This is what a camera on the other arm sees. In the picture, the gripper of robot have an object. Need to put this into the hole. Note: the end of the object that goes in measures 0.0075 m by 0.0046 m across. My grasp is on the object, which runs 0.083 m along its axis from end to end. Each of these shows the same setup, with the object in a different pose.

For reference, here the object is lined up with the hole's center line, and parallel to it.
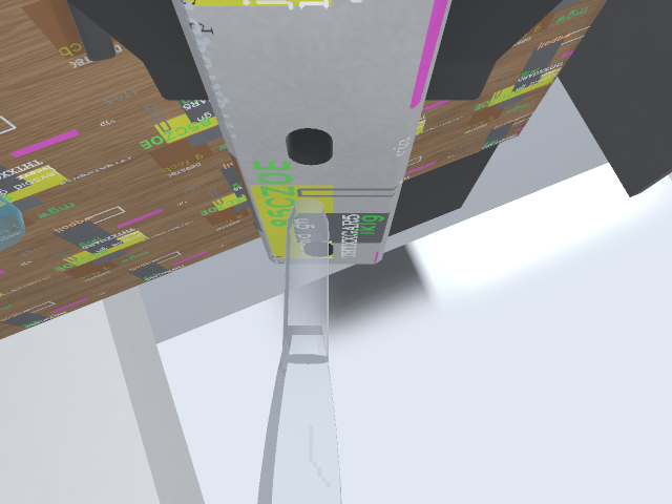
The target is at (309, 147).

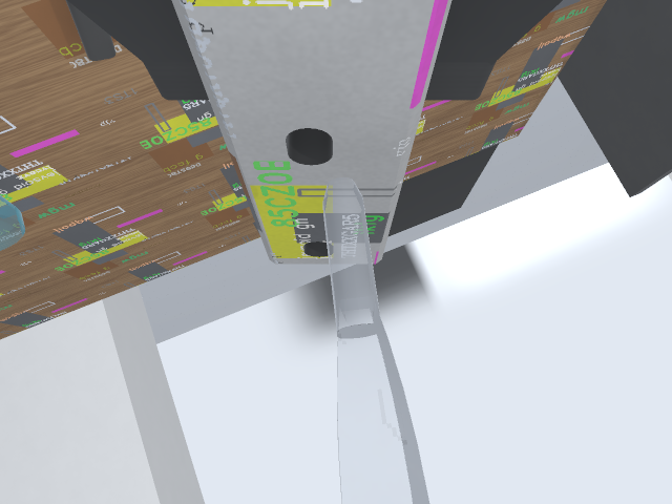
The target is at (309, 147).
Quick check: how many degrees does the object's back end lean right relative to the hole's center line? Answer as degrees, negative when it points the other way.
6
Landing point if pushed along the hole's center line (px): (340, 150)

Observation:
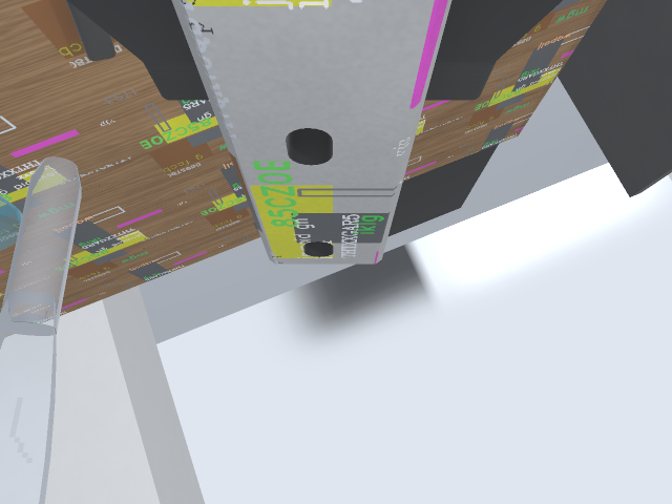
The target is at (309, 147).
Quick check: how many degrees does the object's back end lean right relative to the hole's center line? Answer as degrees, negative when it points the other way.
0
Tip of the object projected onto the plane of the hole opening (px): (70, 122)
